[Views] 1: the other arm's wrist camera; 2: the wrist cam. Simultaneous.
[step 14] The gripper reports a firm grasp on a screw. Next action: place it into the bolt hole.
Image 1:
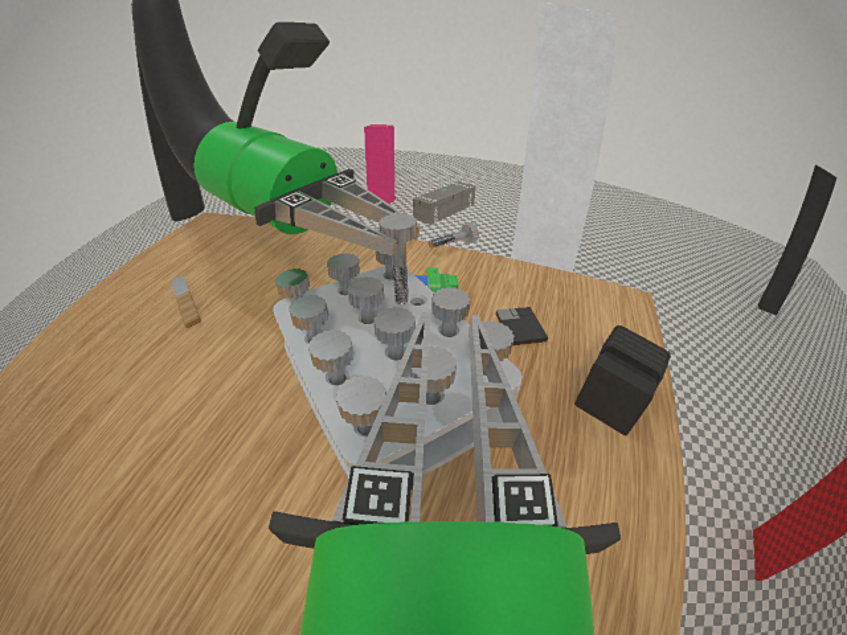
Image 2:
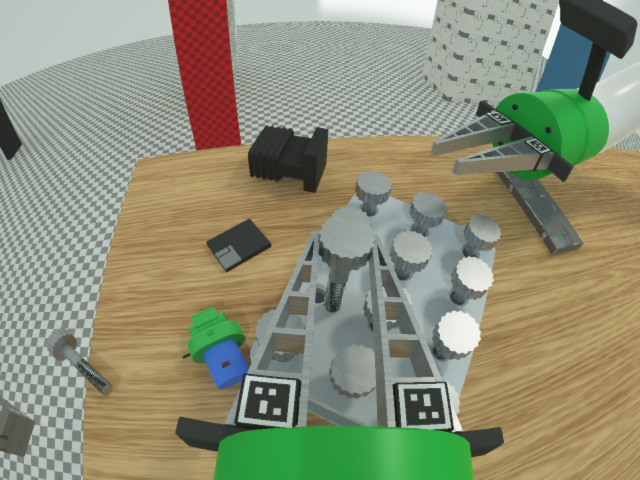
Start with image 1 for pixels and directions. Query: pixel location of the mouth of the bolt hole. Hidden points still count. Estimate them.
x=417, y=299
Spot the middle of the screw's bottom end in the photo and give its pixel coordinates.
x=401, y=300
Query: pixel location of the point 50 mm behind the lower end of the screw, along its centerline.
x=398, y=239
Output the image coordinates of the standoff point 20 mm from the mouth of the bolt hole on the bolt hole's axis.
x=417, y=276
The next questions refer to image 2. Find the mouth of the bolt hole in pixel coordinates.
x=317, y=294
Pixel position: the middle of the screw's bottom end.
x=332, y=305
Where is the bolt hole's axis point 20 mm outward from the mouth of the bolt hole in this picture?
x=318, y=275
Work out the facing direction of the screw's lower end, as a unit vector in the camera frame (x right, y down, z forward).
[-0.07, 0.63, 0.78]
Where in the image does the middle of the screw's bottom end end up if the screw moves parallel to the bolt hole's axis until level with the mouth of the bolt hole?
x=331, y=306
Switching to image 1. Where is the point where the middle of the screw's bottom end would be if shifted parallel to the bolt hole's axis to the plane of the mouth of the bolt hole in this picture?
x=401, y=301
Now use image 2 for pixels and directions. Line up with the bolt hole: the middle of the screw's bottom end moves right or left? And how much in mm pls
left, 9.0 mm
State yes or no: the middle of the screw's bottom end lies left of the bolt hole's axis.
no
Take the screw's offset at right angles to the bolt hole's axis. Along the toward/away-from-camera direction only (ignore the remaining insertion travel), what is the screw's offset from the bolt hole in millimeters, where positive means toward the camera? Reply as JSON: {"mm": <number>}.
{"mm": 7.4}
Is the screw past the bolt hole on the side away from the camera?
No
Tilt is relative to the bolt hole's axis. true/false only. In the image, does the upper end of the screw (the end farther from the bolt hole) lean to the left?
false
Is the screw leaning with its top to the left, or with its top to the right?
Top to the right
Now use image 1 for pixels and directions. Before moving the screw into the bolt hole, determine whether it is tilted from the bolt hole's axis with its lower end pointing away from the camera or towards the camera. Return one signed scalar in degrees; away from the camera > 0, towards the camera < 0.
1.5
